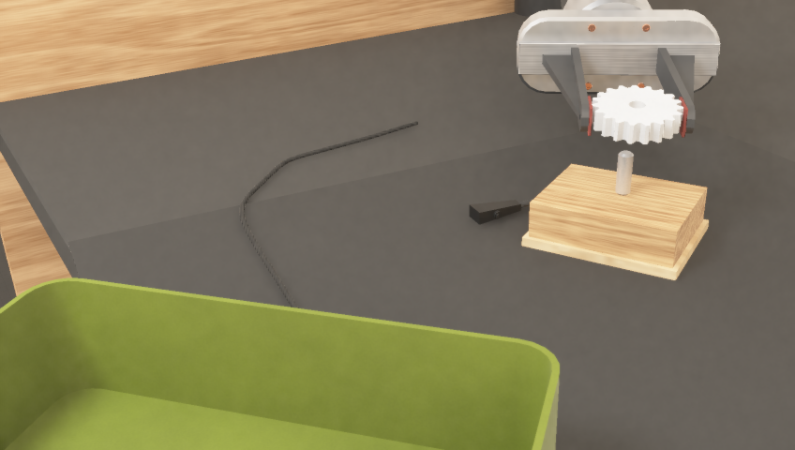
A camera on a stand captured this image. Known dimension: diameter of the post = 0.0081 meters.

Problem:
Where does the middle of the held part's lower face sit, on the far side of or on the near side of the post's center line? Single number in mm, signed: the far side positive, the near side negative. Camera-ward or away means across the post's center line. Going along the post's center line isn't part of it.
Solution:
0
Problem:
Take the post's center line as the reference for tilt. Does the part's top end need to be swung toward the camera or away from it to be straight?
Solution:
The top end needs to be swung away from the camera.
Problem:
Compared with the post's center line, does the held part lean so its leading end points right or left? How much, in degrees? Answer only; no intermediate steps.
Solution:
1 degree left
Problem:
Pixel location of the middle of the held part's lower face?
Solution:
(635, 122)
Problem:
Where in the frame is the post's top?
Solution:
(626, 152)
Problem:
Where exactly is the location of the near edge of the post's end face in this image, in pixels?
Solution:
(625, 154)
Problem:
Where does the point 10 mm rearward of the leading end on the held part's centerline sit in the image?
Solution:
(637, 105)
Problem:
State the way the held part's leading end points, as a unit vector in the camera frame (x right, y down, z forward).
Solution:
[0.05, 0.82, 0.57]
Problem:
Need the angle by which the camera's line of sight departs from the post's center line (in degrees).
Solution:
69
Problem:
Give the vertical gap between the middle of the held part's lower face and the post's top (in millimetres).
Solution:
17
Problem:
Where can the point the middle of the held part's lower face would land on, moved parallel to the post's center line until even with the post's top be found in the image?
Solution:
(632, 152)
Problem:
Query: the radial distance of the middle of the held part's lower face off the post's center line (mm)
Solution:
3
